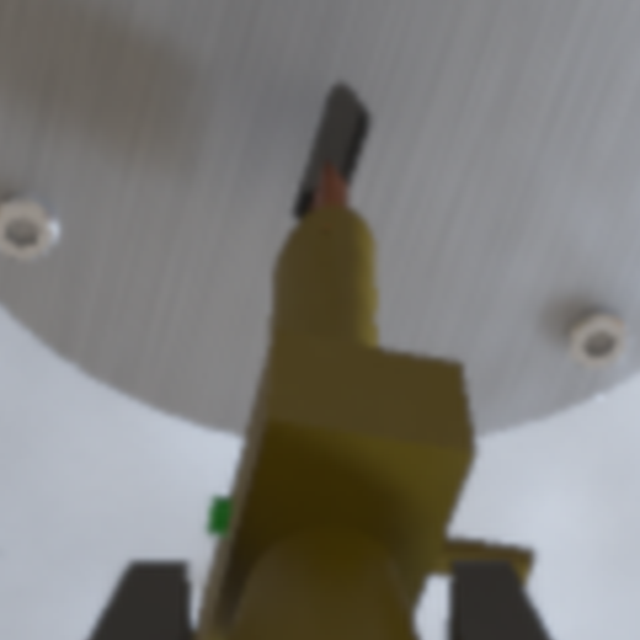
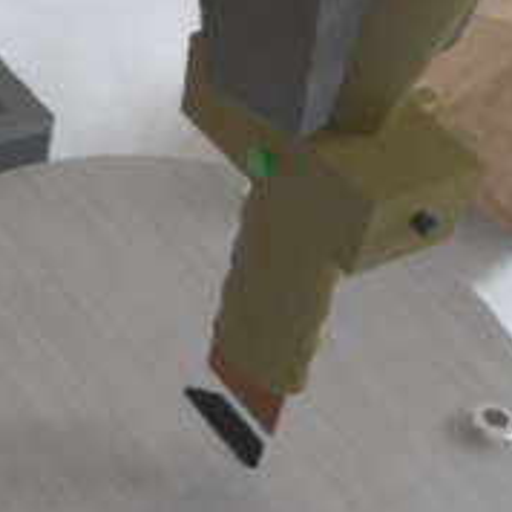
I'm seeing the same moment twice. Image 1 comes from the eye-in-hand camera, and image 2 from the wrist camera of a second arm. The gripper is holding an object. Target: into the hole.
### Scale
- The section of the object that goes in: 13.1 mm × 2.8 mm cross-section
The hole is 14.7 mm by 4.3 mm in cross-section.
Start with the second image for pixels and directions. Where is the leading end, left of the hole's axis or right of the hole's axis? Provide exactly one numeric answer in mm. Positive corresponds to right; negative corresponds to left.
+1.4

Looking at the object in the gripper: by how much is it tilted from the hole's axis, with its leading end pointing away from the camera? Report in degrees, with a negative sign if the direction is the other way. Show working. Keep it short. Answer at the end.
Leading end at (246, 397)
30 mm back along its center line: (299, 208)
If it were straight, that would be at (302, 195)
The difference has a component of 13.3 px towards the camera
At about 5.41 px/mm, that's 13.3 / 5.41 = 2.5 mm
Its rear end leans asin(2.5 / 30) = 5° that way, so its leading end points away from the camera
Final answer: +5

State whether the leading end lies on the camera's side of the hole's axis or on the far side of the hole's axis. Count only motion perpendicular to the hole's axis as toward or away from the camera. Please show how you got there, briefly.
The second image: leading end at (246, 397), hole at (227, 423)
The first image: leading end at (323, 221), hole at (334, 156)
Let g be the gap along the axis, d the offset away from the second image's camera, and s the offset to the right in the second image
s ≈ 1.4 mm
In the second image it looks 3.6 mm out along the axis: 0.73 g + 0.69 d = 3.6
In the first image it looks -1.7 mm across the axis (right is positive): 0.93 d + 0.38 s = -1.7
Solving: g = 7.2 mm, d = -2.4 mm
Final answer: camera's side
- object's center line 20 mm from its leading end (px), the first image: (322, 363)
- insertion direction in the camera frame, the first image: [-0.06, -0.47, 0.88]
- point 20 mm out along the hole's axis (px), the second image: (260, 300)
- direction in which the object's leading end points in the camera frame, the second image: [-0.05, 0.72, 0.69]
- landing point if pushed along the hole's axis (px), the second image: (235, 440)
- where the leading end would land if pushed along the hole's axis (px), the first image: (318, 179)

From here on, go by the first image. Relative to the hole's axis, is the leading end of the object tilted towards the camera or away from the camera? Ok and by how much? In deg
2° towards

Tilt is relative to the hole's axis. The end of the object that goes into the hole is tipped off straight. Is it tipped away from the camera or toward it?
toward
